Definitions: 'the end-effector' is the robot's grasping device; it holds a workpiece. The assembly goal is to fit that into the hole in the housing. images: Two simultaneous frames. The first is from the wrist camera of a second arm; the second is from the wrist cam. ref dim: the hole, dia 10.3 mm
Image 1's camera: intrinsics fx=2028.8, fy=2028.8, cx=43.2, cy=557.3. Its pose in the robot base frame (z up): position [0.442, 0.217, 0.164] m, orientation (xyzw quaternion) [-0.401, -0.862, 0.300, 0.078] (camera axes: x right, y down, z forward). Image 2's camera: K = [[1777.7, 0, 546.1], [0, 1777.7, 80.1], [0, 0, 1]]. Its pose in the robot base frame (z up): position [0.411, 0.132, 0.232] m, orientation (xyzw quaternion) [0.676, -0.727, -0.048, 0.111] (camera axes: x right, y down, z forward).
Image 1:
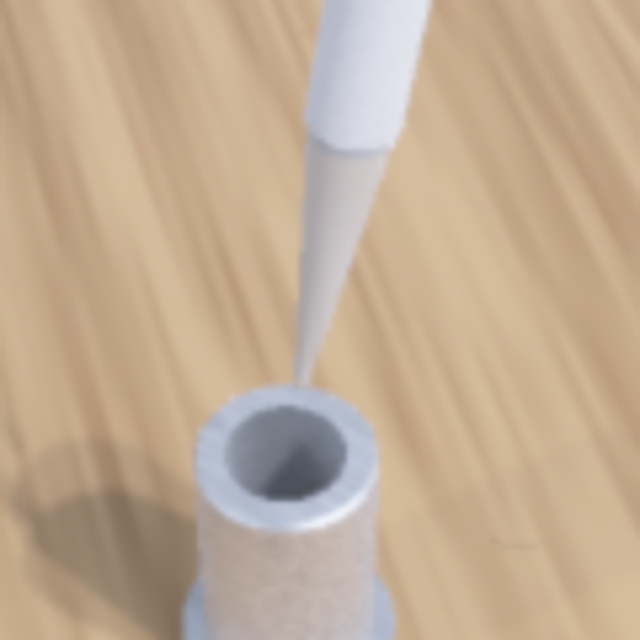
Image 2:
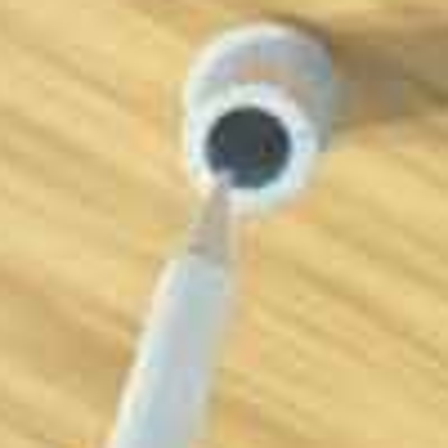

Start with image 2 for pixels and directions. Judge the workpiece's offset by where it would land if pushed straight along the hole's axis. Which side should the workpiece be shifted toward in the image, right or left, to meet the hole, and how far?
Right, 1.7 mm
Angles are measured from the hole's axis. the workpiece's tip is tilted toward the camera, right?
yes
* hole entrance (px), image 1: (285, 453)
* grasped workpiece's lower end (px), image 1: (301, 378)
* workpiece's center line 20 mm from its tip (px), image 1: (341, 178)
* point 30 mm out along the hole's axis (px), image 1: (281, 194)
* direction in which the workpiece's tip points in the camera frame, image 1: [-0.05, 0.65, 0.76]
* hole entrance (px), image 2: (248, 148)
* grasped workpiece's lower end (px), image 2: (225, 174)
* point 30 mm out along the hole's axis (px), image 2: (228, 225)
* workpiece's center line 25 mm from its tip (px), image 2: (195, 285)
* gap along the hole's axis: 11.0 mm
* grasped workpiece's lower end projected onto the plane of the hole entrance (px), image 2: (232, 149)
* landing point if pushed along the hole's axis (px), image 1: (301, 464)
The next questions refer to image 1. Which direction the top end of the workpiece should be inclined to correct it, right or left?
It should be inclined to the left.
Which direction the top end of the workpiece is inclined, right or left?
It is inclined to the right.
